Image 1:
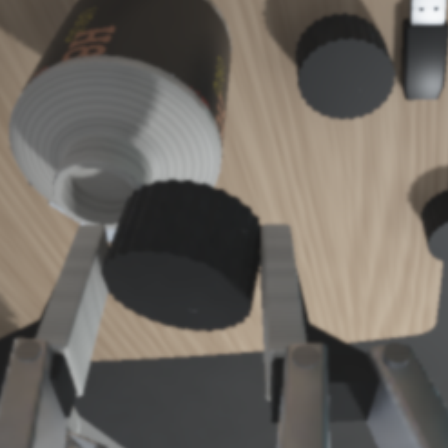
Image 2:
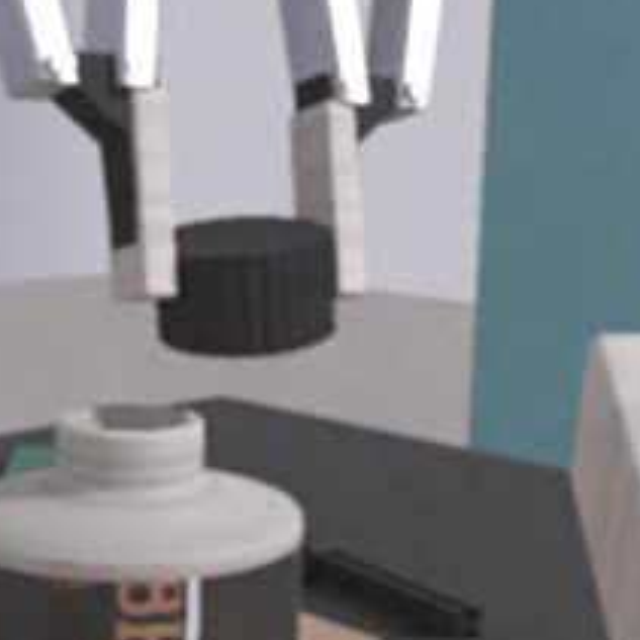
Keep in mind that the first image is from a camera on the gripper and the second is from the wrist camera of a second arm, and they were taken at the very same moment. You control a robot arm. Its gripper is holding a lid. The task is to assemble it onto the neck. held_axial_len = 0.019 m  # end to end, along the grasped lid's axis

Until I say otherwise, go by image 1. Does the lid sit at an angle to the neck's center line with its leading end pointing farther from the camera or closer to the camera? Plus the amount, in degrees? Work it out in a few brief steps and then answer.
Leading end at x=193, y=227
10 mm back along its center line: x=183, y=262
If it were straight, that would be at x=189, y=261
The difference has a component of 3.0 px farther from the camera
At about 2.72 px/mm, that's 3.0 / 2.72 = 1.1 mm
Its back end leans asin(1.1 / 10) = 6° that way, so its leading end points closer to the camera
So: 6° closer

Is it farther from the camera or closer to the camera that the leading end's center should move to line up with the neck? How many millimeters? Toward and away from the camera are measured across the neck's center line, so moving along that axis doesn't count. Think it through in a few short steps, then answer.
Image 1: leading end at x=193, y=227, neck at x=98, y=198
Image 2: leading end at x=246, y=331, neck at x=129, y=417
Let g be the gap along the axis, d the offset away from image 1's camera, and s the offset to the right in image 1
s ≈ 24.4 mm
In image 1 it looks 0.3 mm out along the axis: 0.75 g + 0.66 d - 0.08 s = 0.3
In image 2 it looks 16.4 mm out along the axis: 0.98 g - 0.21 d + 0.04 s = 16.4
Solving: g = 13.2 mm, d = -11.6 mm
So: 11.6 mm farther

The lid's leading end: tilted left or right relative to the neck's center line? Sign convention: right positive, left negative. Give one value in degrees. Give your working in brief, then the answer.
Leading end at x=193, y=227
10 mm back along its center line: x=183, y=262
If it were straight, that would be at x=189, y=261
The difference has a component of 4.9 px left
At about 4.49 px/mm, that's 4.9 / 4.49 = 1.1 mm
Its back end leans asin(1.1 / 10) = 6° that way, so its leading end points right
So: 6

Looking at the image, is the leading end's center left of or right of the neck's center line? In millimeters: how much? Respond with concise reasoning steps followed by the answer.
Leading end at x=193, y=227, neck at x=98, y=198
Gap along the axis ≈ 13.2 mm
Pushed straight on, it lands at x=198, y=186
Its miss has a component of 95.3 px right
Scale that way ≈ 3.91 px/mm
Offset = 95.3 / 3.91 = 24.4 mm
So: 24.4 mm right

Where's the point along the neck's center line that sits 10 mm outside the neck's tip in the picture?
x=90, y=227

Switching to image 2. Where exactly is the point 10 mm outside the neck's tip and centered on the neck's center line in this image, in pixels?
x=130, y=362

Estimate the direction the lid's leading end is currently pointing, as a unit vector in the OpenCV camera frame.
[0.05, 0.95, 0.31]

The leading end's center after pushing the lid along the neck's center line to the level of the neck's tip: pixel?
x=245, y=400

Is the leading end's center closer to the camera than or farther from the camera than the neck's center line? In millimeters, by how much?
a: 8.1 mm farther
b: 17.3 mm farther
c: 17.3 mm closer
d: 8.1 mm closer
b

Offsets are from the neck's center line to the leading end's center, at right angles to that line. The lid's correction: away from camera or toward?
Toward the camera.

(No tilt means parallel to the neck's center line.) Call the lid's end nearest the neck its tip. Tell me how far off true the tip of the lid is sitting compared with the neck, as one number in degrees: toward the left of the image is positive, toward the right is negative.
-5°

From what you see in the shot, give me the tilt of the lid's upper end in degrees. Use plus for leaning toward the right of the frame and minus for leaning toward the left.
-5°
